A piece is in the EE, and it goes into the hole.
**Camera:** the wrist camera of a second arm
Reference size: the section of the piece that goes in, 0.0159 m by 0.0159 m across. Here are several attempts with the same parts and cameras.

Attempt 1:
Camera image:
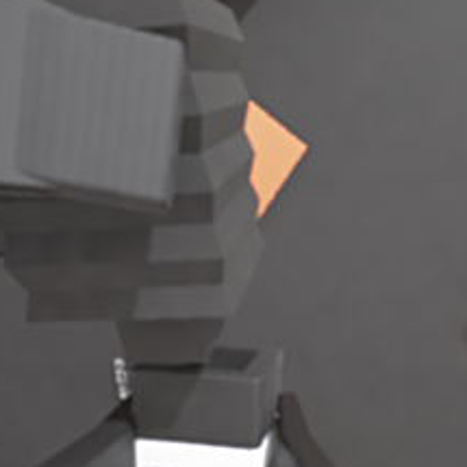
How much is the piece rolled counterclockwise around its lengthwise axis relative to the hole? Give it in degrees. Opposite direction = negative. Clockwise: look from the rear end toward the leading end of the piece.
+2.7
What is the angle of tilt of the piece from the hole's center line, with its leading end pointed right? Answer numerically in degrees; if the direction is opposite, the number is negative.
+9.4
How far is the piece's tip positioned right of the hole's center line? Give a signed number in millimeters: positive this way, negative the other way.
-7.1
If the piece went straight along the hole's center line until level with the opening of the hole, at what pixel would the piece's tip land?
x=180, y=367

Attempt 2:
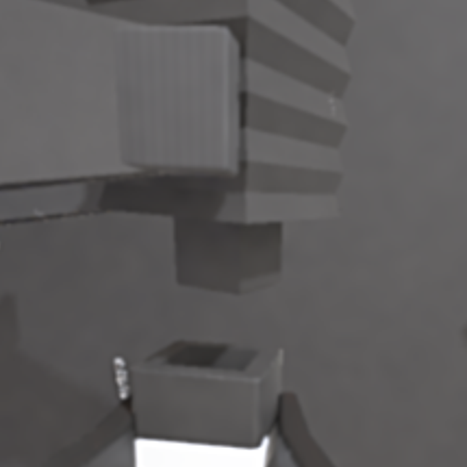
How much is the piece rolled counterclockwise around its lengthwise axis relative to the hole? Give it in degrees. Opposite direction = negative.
-20.7
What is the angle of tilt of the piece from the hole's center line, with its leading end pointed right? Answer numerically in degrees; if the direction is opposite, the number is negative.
+0.8
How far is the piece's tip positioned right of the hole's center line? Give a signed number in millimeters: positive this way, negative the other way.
+3.6
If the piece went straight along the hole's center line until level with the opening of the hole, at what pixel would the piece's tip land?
x=229, y=358

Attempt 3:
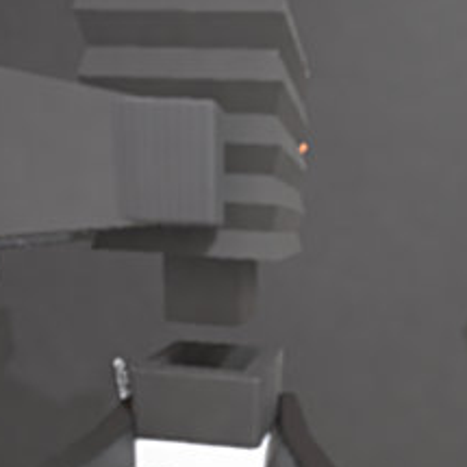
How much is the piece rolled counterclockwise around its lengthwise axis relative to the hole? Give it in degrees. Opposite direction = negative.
0.0
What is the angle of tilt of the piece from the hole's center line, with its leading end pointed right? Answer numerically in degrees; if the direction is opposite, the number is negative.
0.0
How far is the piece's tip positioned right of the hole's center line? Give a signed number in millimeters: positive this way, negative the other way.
0.0
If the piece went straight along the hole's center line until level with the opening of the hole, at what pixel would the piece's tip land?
x=213, y=357

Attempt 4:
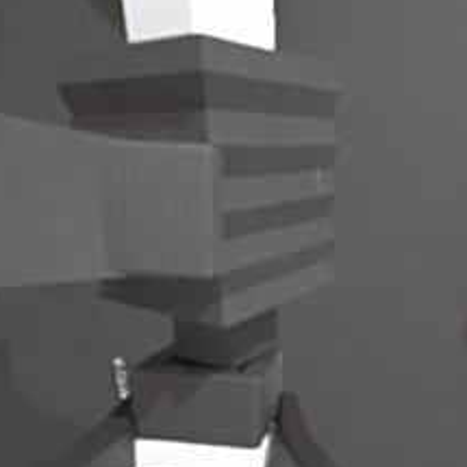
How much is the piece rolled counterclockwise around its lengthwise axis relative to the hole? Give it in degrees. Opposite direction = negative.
-26.3
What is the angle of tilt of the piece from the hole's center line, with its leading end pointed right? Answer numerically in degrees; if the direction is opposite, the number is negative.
+4.4
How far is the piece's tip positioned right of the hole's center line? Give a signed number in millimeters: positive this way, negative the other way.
+3.2
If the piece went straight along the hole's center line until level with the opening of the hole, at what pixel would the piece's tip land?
x=228, y=358

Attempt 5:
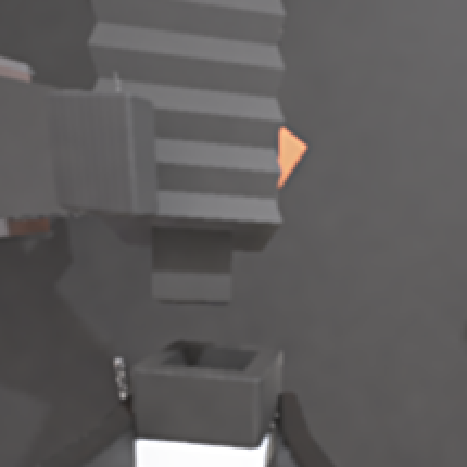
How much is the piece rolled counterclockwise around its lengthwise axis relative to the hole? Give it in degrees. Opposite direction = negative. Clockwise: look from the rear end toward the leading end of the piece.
+17.2
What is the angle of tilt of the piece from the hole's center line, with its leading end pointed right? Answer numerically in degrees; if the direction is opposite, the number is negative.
-0.6
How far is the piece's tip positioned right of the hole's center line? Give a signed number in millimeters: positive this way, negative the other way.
-4.2
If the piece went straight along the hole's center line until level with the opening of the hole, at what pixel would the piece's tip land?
x=194, y=354

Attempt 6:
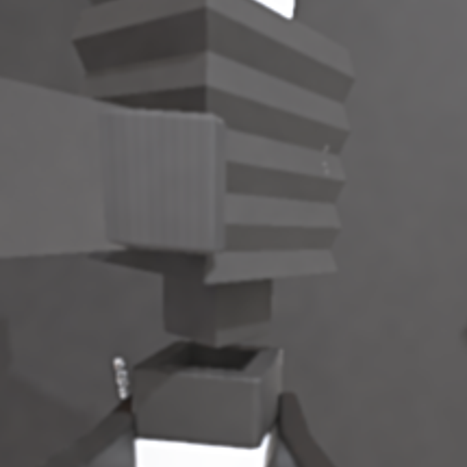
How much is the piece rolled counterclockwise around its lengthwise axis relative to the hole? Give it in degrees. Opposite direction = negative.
-30.6
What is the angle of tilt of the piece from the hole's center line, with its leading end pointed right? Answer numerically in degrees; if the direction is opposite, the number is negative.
-0.9
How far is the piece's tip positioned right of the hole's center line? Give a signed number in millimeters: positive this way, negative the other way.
+0.9
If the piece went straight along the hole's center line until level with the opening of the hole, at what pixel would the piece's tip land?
x=217, y=362

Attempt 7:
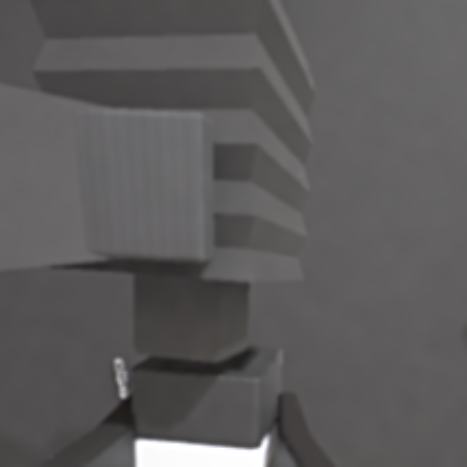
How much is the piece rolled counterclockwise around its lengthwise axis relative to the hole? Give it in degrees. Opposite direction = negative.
-5.2
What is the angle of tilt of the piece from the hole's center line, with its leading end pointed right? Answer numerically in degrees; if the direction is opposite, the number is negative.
-1.6
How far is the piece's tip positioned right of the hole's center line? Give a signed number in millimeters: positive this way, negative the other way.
-3.9
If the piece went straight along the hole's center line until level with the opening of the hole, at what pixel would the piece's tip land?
x=194, y=377

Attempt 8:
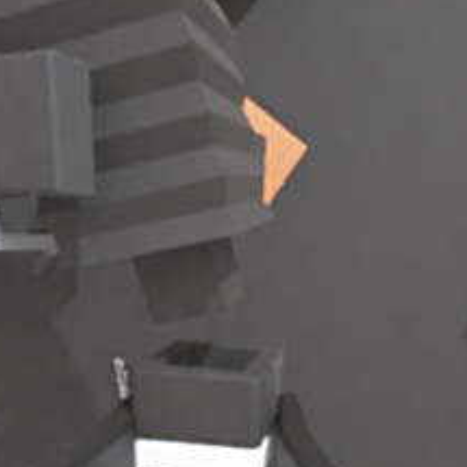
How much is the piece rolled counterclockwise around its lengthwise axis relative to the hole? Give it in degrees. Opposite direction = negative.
+0.9
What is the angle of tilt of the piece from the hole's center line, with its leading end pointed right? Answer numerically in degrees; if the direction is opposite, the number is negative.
+15.0
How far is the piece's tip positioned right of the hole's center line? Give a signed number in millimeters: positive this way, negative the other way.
-2.6
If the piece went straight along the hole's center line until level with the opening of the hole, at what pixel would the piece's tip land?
x=201, y=358
